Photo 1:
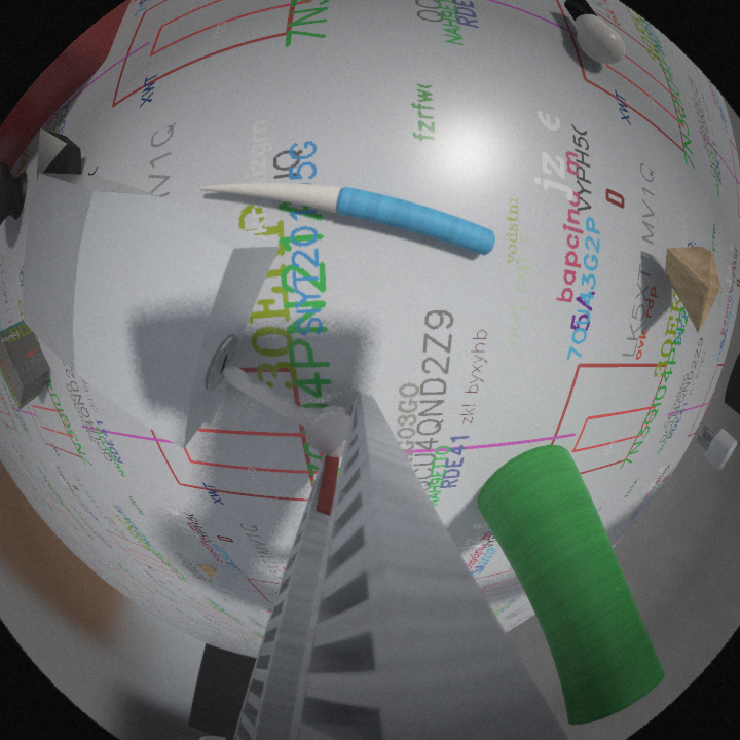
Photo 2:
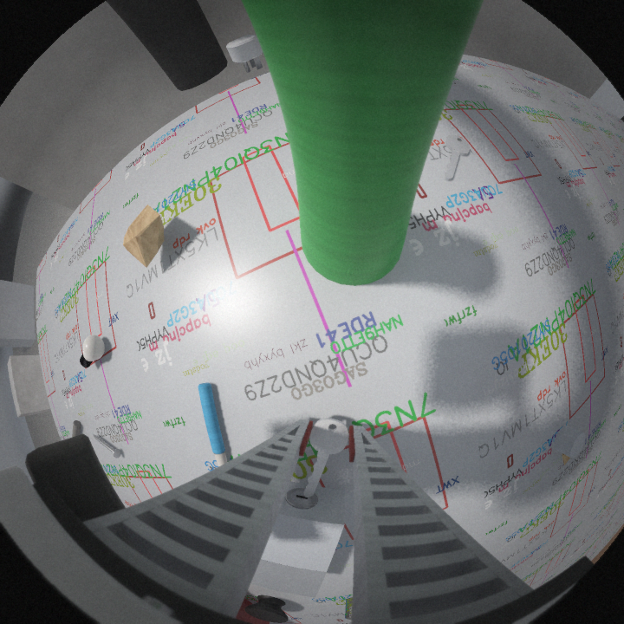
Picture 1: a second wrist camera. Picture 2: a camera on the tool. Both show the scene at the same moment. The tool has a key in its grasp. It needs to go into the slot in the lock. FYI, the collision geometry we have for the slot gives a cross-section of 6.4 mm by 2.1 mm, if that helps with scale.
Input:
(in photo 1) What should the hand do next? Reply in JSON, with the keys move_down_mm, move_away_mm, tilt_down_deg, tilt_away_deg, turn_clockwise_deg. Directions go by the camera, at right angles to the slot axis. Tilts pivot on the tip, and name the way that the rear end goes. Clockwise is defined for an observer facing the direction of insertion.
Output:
{"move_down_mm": -1.2, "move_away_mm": -2.2, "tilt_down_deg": -4, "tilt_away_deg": -8, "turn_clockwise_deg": 0}
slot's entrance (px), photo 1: [224, 363]
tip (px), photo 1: [224, 368]
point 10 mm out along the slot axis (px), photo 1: [253, 378]
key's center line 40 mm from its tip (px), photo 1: [334, 432]
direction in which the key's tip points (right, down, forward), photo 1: [-0.79, -0.52, -0.34]
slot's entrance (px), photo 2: [301, 497]
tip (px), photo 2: [306, 496]
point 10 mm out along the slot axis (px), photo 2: [304, 484]
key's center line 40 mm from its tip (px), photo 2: [329, 437]
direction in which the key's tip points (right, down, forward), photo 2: [-0.29, 0.95, -0.10]
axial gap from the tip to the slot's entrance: 0.3 mm
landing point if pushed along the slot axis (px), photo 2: [306, 496]
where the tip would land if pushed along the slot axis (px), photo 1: [223, 368]
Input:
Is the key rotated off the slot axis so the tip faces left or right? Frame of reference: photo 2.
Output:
left
